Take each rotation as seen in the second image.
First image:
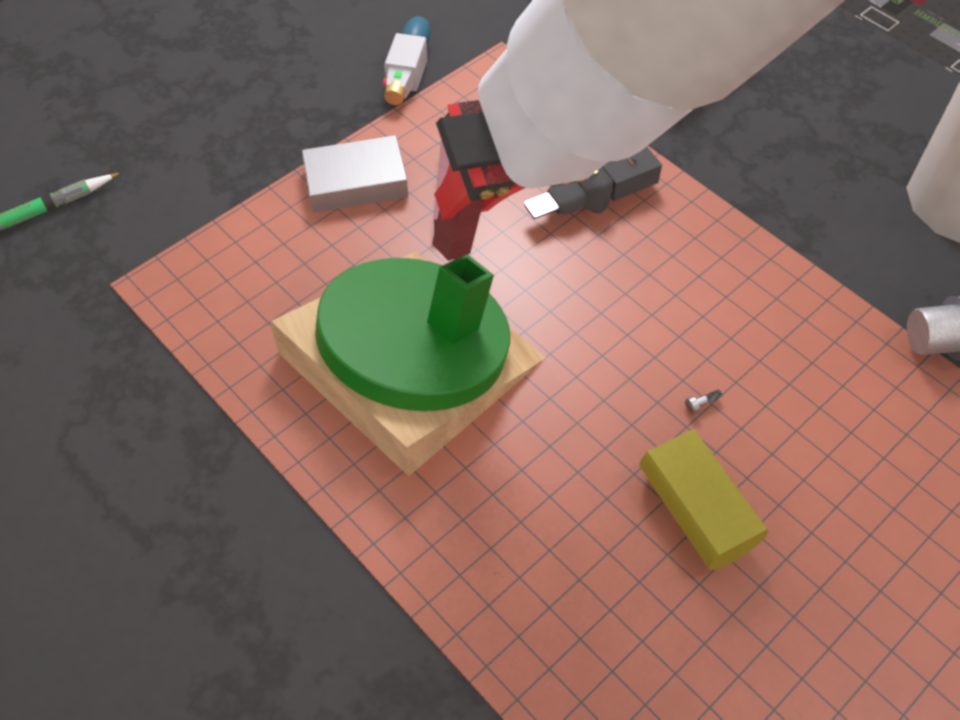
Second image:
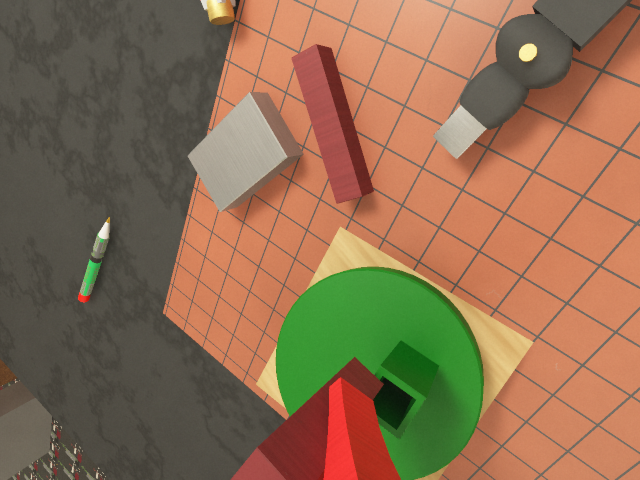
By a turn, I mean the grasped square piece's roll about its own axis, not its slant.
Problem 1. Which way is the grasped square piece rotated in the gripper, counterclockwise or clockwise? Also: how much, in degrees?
Counterclockwise, 7.4°
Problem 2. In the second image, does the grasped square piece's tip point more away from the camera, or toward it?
Away
